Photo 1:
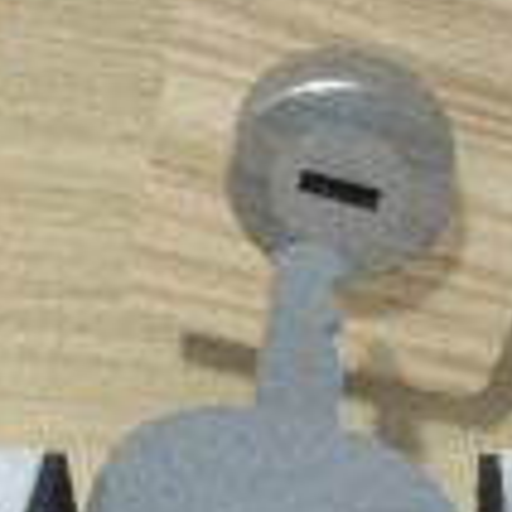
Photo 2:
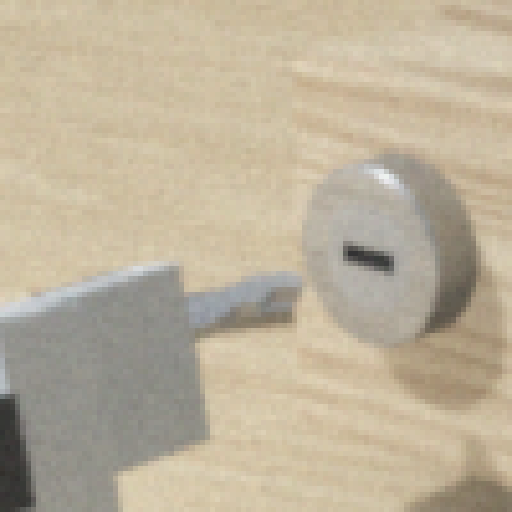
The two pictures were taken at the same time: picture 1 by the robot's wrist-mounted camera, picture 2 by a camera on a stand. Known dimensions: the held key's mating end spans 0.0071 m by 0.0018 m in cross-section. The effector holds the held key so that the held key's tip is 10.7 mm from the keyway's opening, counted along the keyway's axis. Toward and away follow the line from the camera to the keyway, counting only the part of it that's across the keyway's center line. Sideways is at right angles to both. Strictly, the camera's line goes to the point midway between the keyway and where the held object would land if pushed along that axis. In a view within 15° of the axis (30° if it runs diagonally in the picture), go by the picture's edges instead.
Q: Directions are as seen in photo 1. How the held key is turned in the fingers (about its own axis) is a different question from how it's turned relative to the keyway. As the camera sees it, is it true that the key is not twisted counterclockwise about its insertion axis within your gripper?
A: Yes
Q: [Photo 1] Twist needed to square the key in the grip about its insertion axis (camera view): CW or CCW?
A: CCW
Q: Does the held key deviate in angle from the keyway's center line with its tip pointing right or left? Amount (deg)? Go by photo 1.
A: 0 degrees
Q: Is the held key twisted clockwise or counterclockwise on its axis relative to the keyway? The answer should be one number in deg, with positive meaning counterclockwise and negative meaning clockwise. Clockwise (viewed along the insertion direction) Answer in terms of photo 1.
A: 0
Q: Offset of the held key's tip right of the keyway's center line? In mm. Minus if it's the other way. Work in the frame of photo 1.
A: -1.6
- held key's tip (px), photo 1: [315, 251]
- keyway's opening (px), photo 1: [339, 190]
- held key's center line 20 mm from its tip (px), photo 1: [300, 398]
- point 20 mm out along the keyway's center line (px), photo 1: [328, 316]
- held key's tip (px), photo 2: [296, 281]
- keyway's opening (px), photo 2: [368, 258]
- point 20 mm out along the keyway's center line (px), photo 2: [252, 303]
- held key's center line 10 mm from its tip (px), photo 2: [237, 305]
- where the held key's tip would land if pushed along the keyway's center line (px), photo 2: [357, 257]
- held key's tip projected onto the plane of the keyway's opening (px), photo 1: [322, 187]
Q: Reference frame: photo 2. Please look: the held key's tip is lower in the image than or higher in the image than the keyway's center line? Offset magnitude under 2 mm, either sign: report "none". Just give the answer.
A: none
